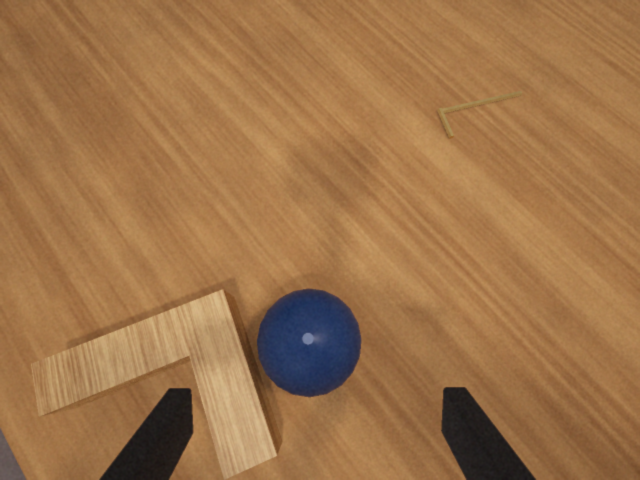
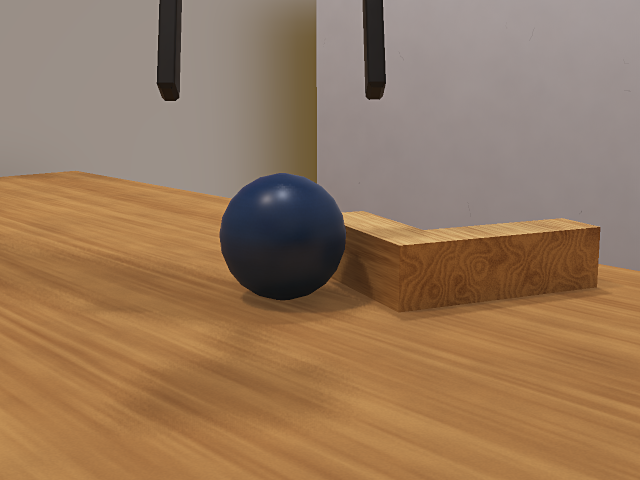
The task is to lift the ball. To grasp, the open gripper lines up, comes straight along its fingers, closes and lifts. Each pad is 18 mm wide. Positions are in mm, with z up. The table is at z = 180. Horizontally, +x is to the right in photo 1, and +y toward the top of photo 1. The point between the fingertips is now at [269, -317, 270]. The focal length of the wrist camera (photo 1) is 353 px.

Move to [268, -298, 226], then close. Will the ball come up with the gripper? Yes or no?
No
